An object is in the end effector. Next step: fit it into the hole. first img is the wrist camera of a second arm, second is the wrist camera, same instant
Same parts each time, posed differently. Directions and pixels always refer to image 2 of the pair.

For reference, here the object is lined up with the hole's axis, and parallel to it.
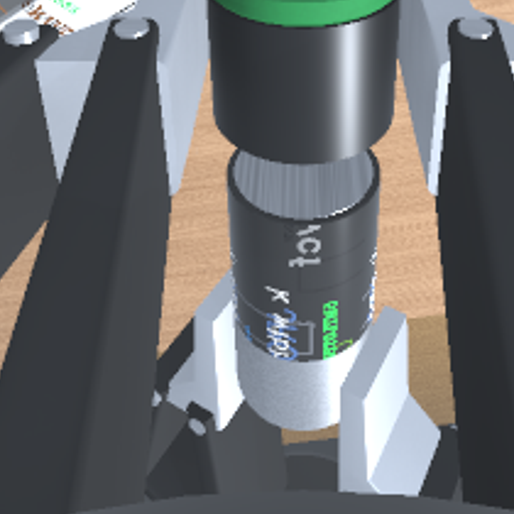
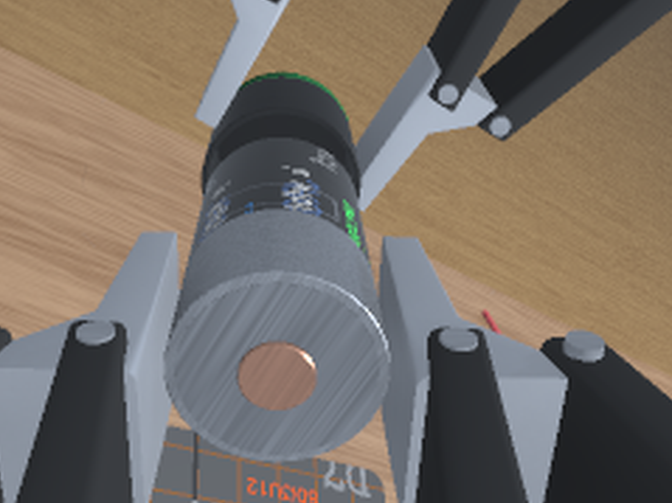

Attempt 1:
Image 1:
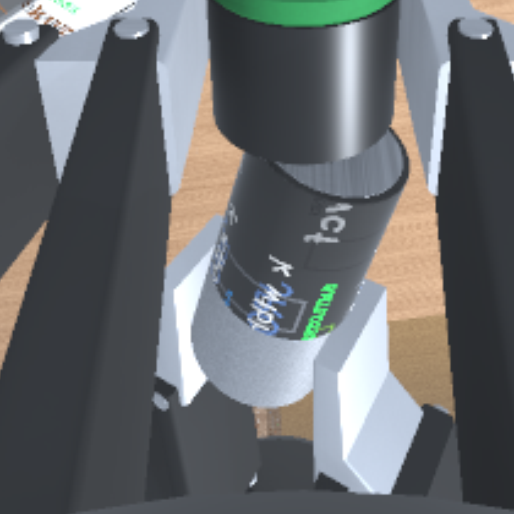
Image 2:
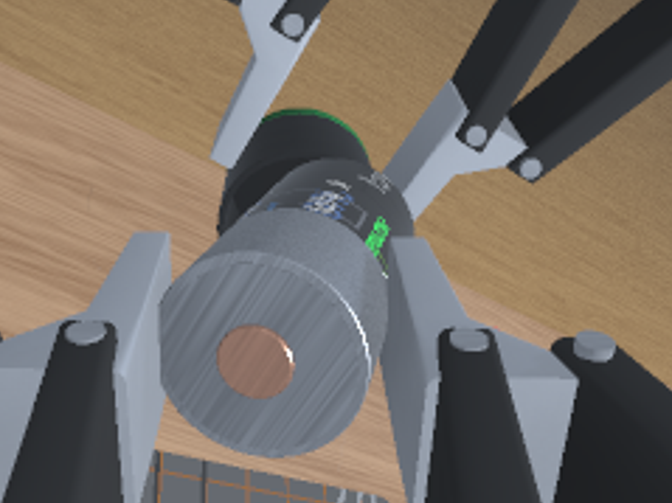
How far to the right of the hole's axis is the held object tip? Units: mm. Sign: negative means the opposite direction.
8
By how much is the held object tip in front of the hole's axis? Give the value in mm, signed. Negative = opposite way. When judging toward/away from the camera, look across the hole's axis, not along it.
1
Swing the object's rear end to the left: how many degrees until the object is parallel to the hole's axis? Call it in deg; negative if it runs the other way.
-13.7
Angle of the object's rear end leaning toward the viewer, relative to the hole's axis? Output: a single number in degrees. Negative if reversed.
7.6
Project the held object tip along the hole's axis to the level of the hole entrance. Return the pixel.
(336, 224)
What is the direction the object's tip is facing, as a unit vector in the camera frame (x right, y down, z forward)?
[0.24, -0.32, 0.92]
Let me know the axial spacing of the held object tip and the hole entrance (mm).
5 mm

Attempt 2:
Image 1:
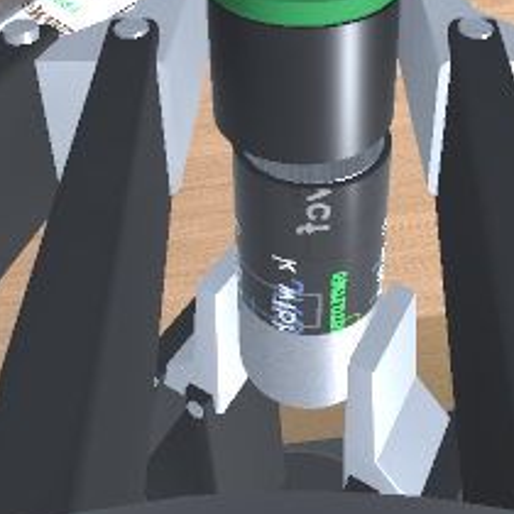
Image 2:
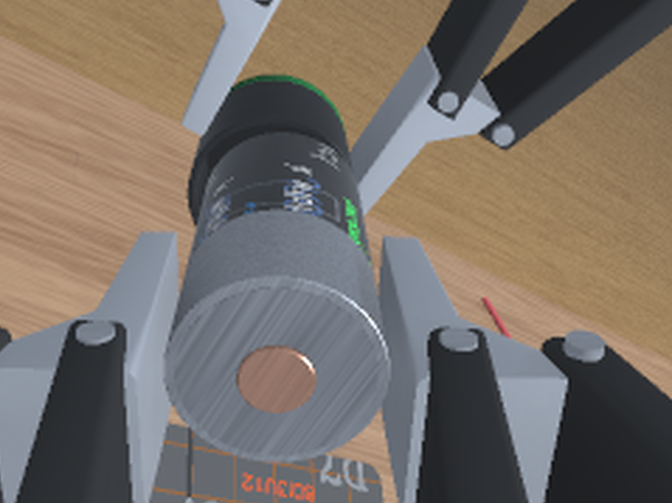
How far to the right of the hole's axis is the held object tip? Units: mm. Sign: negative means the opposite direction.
2
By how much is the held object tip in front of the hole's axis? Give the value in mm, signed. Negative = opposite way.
1
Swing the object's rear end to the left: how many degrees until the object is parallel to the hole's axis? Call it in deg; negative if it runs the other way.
-0.4
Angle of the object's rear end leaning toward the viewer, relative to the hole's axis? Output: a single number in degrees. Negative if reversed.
0.4
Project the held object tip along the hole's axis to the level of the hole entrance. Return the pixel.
(282, 195)
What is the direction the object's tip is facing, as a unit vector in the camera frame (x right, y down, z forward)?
[0.00, -0.45, 0.89]
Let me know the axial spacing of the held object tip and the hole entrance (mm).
5 mm
